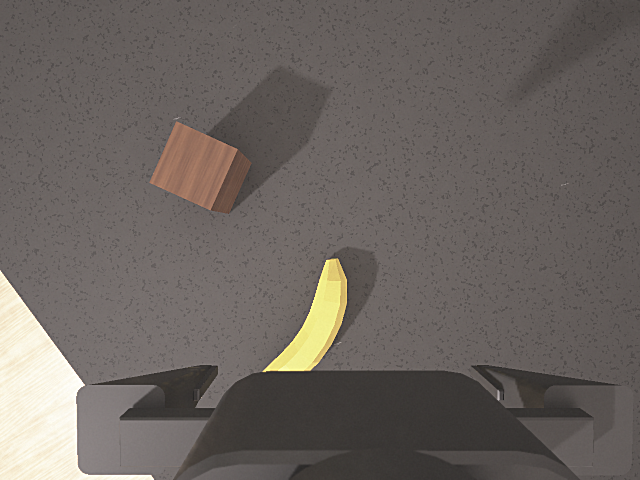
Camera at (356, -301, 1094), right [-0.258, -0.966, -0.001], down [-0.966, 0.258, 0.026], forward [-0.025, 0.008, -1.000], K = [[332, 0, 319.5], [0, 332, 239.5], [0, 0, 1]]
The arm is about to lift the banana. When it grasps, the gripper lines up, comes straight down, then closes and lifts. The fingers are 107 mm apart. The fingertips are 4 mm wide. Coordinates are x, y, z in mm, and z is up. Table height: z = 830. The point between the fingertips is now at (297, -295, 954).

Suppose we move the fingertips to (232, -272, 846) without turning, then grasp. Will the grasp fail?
Yes.

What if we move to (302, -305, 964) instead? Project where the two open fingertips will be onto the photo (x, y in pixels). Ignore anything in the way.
(230, 361) and (500, 361)

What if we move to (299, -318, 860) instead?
(289, 303) and (440, 303)

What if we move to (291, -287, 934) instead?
(218, 368) and (438, 368)
